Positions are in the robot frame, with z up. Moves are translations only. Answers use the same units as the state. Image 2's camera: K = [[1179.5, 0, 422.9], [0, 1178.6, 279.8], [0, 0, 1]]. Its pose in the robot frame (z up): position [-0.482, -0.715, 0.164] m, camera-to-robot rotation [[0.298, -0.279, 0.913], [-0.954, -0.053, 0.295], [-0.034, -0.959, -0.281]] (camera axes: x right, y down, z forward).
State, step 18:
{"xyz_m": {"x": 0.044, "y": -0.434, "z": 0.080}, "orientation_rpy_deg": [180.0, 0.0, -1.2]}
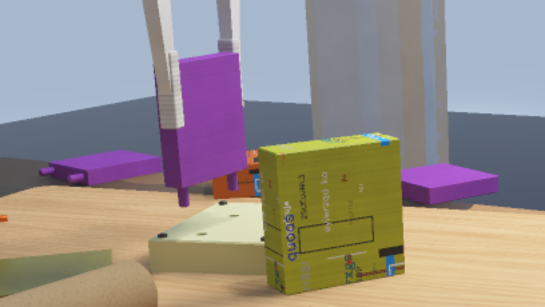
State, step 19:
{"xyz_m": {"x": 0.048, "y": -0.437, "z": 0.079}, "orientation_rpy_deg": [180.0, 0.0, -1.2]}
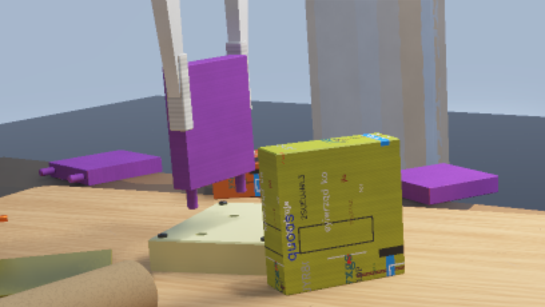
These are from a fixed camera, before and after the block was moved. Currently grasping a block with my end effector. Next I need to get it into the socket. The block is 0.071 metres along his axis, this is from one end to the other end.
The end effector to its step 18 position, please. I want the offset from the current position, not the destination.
{"x": -0.004, "y": 0.003, "z": 0.001}
